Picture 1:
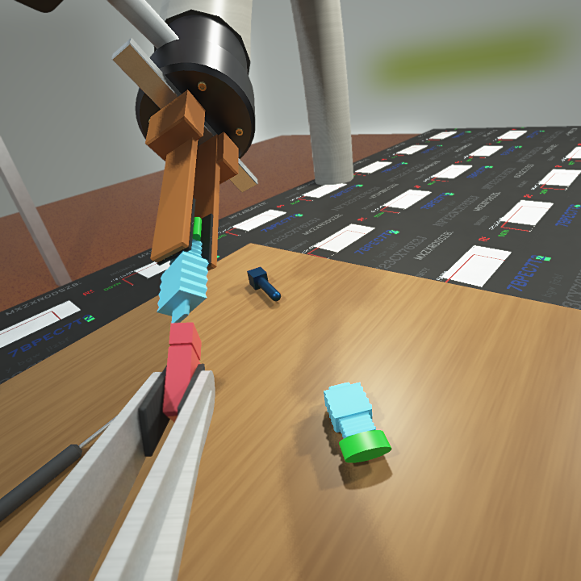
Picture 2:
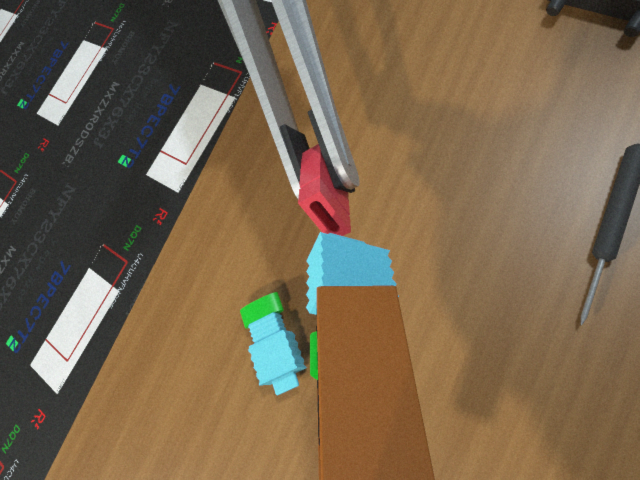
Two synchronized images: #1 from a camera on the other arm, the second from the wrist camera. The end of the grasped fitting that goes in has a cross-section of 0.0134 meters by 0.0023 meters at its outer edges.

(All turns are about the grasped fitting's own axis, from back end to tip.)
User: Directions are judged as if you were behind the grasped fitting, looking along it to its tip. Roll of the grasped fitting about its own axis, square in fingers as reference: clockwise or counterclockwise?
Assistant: Clockwise
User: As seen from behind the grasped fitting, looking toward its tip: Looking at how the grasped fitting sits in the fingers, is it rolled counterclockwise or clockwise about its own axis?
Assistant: Clockwise
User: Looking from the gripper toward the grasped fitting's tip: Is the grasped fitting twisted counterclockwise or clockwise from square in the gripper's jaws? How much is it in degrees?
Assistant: 19 degrees clockwise
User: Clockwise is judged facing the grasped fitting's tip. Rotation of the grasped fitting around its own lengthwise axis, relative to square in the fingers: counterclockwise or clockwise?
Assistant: Counterclockwise
